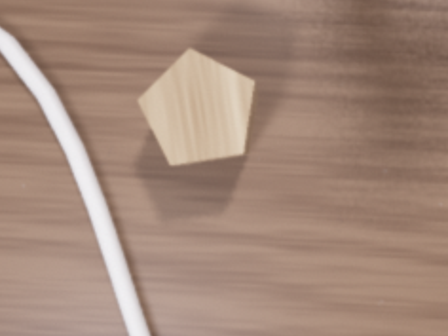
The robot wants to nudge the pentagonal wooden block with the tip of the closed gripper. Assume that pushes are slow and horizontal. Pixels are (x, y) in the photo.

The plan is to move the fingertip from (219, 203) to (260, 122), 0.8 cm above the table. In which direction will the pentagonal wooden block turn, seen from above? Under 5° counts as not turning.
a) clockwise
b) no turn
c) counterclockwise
c
